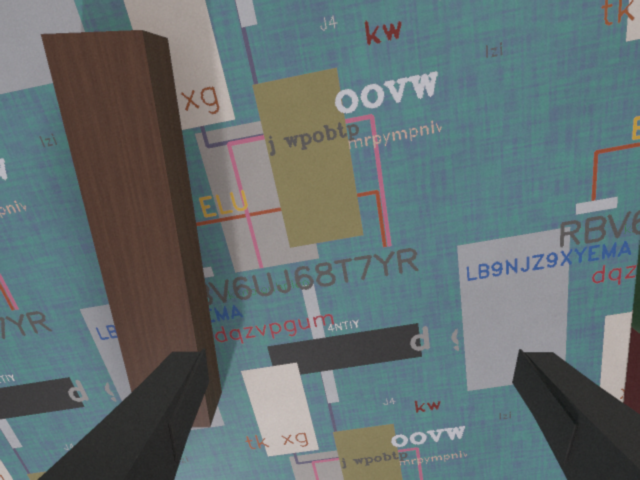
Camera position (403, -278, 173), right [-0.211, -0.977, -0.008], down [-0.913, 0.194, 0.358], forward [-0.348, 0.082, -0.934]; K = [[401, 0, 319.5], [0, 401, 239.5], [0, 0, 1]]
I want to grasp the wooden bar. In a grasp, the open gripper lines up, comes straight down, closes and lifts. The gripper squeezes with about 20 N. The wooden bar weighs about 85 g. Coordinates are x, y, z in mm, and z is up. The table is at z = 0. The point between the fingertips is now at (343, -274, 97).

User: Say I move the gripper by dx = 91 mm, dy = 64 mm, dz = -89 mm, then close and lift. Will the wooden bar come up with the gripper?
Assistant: Yes.

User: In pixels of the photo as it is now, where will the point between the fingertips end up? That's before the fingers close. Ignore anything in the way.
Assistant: (127, 43)

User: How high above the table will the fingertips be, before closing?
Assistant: 8 mm
